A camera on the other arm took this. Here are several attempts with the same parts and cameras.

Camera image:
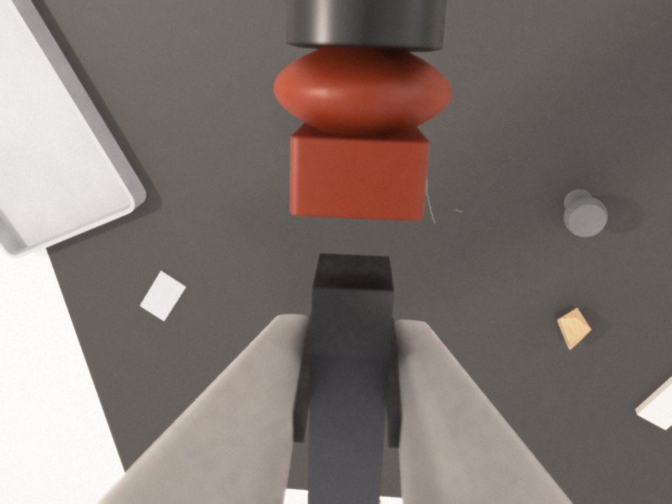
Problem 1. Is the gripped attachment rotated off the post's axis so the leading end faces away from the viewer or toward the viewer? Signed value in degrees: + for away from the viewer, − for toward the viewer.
0
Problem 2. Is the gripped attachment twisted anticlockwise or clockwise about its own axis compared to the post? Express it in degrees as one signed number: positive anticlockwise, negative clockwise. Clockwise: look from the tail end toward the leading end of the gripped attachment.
0
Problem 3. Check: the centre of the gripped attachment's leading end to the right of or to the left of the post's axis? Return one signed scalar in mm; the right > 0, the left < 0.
0
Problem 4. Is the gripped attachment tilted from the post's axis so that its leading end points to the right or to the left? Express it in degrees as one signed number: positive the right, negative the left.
0
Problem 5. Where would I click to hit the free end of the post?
(353, 270)
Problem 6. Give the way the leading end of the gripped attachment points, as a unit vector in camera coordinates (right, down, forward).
[-0.03, 0.95, 0.31]
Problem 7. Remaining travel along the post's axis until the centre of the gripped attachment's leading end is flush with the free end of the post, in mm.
10 mm

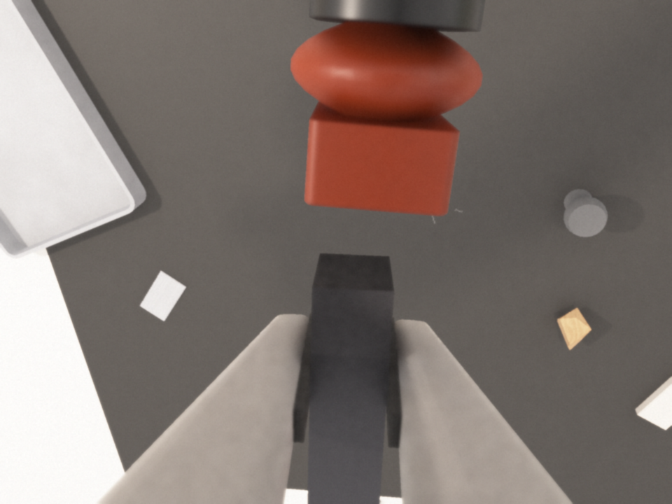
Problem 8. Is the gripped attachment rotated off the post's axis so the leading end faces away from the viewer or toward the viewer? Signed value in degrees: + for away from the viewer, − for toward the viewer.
2
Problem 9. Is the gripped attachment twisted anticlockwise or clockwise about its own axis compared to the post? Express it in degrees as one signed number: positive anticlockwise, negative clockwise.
1
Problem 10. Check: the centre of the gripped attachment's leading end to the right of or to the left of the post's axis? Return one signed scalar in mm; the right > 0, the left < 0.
2
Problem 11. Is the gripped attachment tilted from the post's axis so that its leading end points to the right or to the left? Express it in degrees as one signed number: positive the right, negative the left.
-3
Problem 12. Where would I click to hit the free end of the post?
(353, 270)
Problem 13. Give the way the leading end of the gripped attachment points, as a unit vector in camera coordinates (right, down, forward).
[-0.08, 0.93, 0.35]
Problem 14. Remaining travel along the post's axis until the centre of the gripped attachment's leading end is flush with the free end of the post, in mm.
13 mm

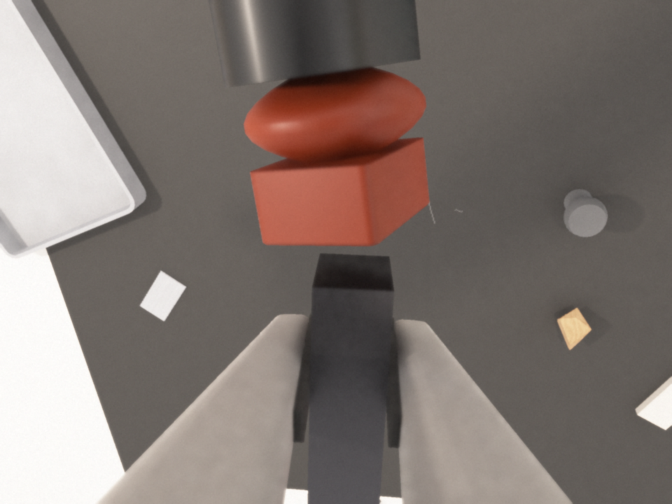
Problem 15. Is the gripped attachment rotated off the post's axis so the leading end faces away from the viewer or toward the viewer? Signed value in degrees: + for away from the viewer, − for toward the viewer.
0
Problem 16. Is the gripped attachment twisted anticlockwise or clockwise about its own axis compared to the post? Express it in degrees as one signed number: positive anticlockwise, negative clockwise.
-24
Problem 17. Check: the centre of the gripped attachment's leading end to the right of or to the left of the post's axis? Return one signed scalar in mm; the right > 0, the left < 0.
-1
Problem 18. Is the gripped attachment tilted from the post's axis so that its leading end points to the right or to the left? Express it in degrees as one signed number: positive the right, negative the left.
10
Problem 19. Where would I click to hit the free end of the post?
(353, 270)
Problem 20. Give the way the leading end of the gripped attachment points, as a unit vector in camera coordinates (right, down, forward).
[0.14, 0.95, 0.29]
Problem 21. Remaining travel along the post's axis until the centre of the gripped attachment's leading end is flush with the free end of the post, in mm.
7 mm

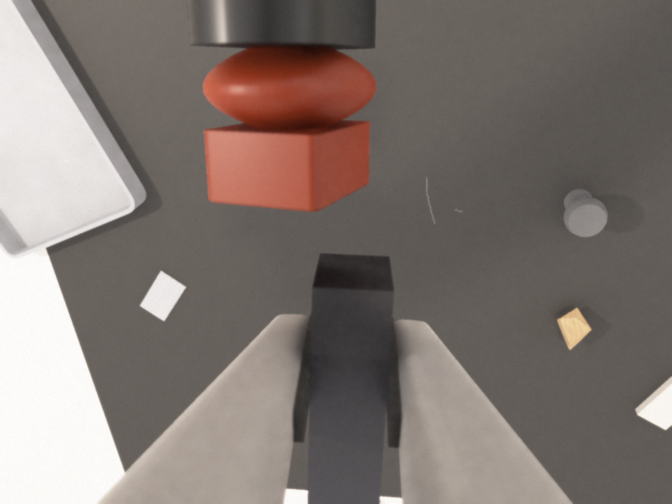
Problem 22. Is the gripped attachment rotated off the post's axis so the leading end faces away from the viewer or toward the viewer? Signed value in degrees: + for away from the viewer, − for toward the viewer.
0
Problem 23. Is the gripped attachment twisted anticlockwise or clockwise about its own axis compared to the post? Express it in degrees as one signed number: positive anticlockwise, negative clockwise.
-20
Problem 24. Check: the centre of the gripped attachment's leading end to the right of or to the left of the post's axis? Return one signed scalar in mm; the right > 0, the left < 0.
-9
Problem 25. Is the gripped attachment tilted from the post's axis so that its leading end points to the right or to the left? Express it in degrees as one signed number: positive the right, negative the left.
2
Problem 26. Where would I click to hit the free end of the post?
(353, 270)
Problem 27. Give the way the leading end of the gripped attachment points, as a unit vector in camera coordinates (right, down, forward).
[0.00, 0.95, 0.30]
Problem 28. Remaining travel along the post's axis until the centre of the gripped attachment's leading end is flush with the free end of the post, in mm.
10 mm

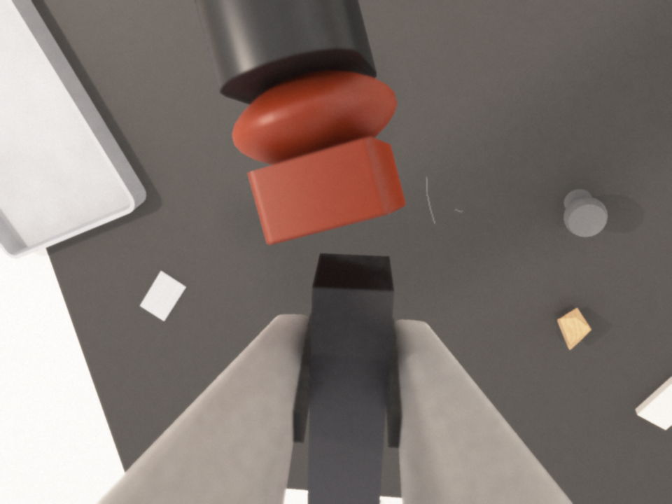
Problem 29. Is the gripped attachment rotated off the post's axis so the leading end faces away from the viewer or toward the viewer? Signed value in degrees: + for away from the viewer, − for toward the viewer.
-13
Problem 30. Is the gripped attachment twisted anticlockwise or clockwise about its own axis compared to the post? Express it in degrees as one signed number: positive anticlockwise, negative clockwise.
-9
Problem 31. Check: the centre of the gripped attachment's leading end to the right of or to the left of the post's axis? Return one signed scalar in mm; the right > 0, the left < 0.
-2
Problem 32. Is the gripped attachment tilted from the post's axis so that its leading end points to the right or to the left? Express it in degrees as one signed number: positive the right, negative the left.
17
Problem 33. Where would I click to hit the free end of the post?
(353, 270)
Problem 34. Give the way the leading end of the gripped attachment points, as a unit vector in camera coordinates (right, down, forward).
[0.26, 0.96, 0.07]
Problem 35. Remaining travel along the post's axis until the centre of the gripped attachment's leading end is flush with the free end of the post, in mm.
7 mm

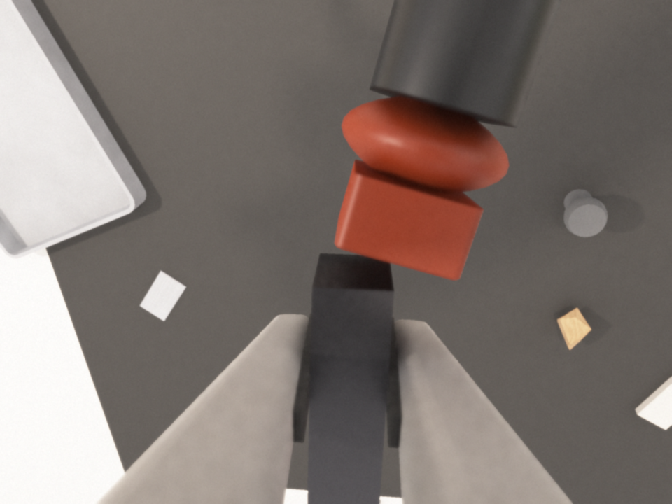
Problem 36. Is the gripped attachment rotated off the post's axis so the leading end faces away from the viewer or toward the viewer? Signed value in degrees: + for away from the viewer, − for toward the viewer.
-4
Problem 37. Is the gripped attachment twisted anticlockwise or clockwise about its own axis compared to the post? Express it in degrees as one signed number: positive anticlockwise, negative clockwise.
0
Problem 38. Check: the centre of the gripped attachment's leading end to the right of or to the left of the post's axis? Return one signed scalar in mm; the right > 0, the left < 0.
5
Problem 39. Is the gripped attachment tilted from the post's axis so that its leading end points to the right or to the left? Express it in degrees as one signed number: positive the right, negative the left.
-13
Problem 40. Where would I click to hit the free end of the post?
(353, 270)
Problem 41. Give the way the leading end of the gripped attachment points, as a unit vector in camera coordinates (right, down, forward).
[-0.27, 0.93, 0.24]
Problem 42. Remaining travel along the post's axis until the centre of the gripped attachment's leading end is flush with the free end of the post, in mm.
4 mm

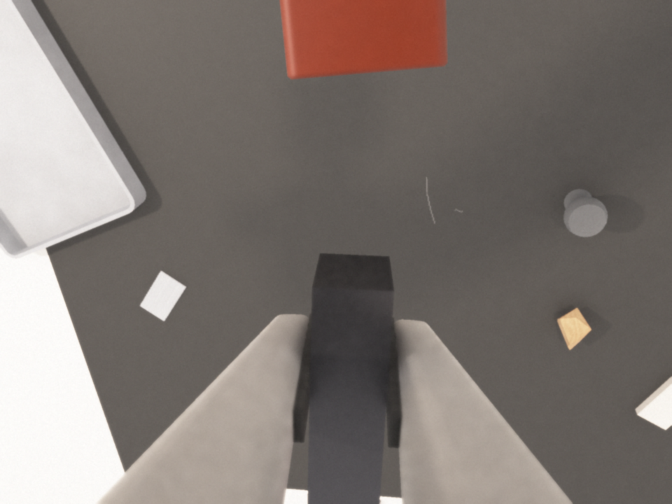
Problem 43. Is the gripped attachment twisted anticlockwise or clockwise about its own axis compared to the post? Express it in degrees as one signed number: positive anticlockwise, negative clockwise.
-1
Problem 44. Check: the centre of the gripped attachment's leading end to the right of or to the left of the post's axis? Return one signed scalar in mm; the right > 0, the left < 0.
1
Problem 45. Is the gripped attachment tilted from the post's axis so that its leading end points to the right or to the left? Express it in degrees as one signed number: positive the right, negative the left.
7
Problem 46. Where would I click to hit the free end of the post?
(353, 270)
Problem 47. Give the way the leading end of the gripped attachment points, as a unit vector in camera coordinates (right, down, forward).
[0.08, 0.95, 0.31]
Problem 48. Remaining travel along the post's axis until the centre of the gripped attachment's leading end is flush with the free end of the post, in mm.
27 mm

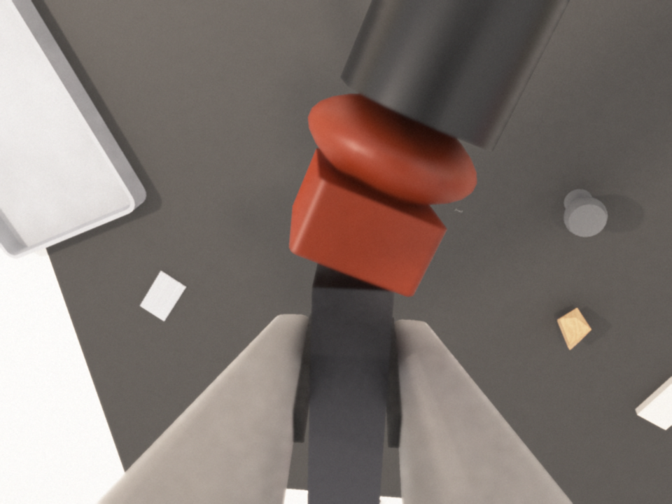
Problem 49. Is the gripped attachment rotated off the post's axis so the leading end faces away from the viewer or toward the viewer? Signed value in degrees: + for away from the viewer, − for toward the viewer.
0
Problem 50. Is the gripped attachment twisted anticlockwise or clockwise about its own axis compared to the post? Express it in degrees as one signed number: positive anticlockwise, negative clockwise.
6
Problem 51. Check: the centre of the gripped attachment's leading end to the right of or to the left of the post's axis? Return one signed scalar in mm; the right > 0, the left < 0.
-1
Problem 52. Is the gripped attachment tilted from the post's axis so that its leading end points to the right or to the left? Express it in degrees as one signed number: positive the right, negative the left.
-21
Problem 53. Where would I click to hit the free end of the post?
(353, 270)
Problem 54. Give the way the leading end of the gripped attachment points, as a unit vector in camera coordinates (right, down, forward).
[-0.39, 0.87, 0.30]
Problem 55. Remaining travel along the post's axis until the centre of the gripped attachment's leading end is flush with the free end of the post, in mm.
4 mm
